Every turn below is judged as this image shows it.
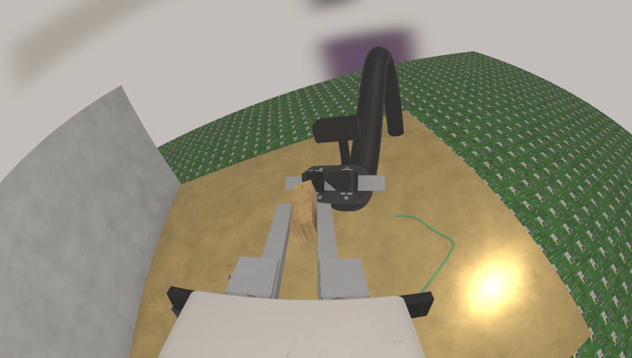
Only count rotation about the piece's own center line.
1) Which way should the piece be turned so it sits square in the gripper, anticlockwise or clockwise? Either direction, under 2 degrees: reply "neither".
Clockwise
